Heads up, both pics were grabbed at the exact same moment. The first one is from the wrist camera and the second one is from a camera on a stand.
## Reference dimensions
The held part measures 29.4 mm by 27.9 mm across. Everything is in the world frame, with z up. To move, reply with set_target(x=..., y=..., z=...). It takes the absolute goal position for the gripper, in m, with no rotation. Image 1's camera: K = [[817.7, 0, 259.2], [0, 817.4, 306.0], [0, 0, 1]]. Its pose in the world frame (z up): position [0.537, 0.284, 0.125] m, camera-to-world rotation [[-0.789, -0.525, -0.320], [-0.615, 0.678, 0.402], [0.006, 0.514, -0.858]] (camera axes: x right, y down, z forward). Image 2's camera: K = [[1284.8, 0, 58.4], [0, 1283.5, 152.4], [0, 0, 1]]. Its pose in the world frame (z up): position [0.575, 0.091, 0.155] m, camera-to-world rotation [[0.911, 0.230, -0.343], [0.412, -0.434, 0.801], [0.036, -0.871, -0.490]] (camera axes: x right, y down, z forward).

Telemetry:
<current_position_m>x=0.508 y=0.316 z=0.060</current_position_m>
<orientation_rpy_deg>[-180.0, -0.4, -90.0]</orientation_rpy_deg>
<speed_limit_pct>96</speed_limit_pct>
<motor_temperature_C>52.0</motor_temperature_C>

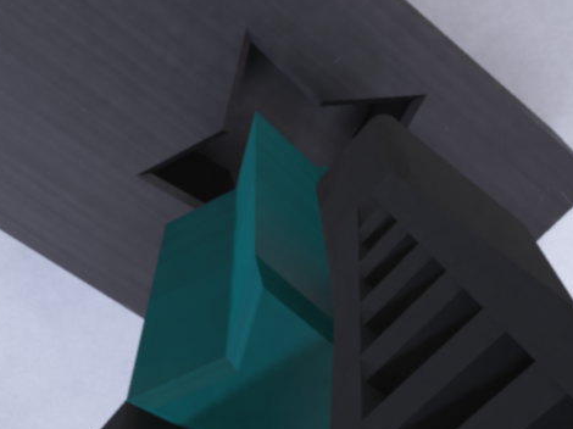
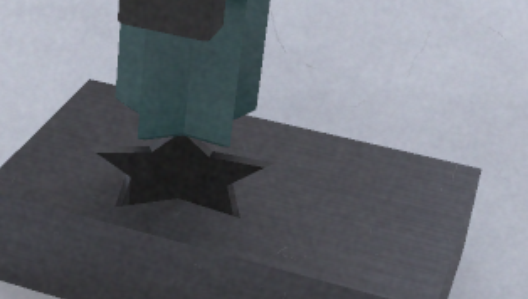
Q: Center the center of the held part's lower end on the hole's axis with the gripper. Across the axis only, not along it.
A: set_target(x=0.508, y=0.315, z=0.060)
